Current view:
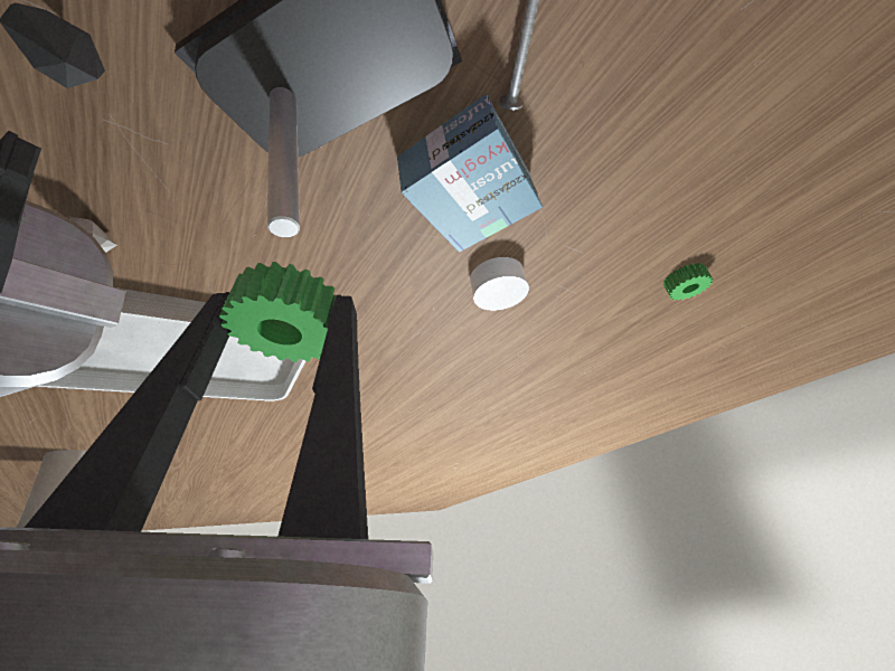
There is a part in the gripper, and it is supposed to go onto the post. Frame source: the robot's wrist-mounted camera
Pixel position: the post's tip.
(283, 228)
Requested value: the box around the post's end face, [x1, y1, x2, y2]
[269, 219, 297, 237]
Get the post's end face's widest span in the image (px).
29 px
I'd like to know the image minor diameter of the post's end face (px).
18 px
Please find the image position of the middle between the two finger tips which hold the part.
(287, 301)
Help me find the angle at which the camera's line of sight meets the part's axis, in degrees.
53°
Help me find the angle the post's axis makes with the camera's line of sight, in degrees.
49°
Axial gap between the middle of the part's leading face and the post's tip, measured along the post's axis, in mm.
23 mm
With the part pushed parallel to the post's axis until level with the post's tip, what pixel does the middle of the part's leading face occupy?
(290, 240)
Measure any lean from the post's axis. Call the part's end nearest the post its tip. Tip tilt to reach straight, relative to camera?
7° toward the camera.
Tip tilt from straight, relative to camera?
7° away from the camera.
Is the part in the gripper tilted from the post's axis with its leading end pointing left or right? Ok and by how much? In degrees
right, 15°
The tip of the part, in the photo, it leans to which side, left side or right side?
right
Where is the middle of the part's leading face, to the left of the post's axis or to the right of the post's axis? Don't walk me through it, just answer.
right
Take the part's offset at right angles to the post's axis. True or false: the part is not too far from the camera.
False
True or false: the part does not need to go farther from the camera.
True
